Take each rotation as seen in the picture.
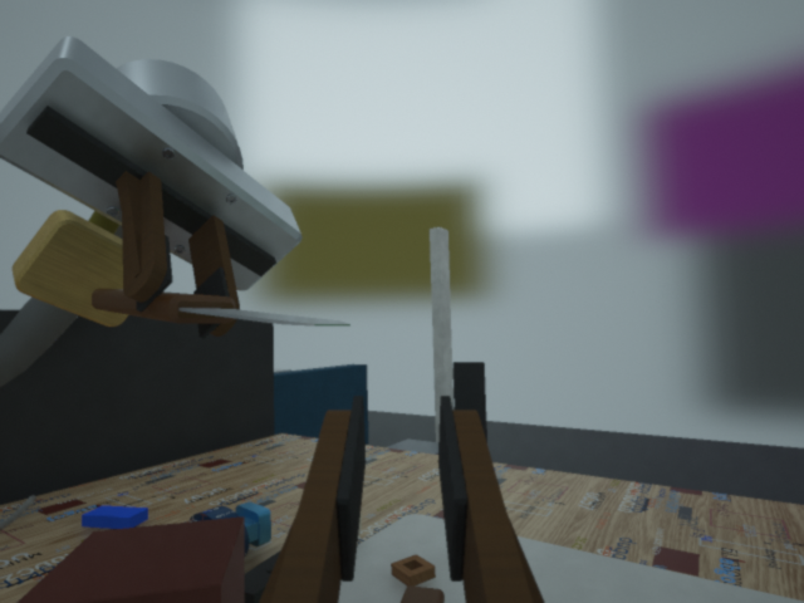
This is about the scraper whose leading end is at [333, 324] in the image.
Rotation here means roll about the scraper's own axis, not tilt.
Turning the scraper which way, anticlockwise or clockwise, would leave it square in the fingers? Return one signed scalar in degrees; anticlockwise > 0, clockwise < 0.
-23.3
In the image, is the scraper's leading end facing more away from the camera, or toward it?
Toward
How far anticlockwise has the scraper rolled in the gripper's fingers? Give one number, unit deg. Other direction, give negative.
23.3
